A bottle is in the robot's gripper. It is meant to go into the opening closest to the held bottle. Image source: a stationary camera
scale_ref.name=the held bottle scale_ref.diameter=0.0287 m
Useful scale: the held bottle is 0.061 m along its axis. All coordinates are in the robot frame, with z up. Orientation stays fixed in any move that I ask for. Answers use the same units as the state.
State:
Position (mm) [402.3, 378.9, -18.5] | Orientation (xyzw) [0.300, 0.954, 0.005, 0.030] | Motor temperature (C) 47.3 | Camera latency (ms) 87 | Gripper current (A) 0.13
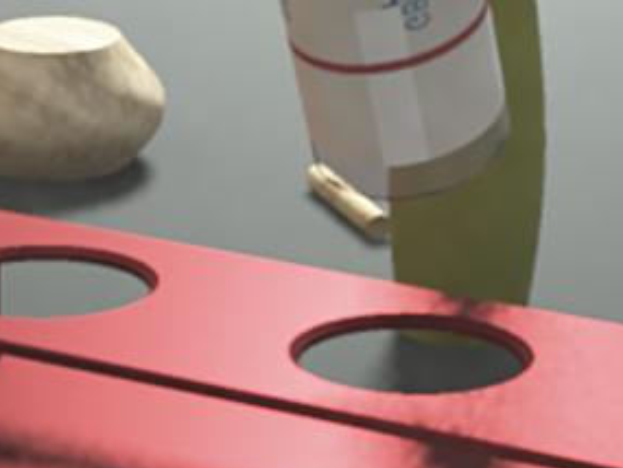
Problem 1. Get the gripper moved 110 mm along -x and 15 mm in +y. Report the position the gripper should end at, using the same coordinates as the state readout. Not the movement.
[292.3, 393.9, -18.5]
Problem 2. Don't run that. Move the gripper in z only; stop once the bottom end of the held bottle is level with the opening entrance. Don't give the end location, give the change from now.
[0.0, 0.0, -26.0]
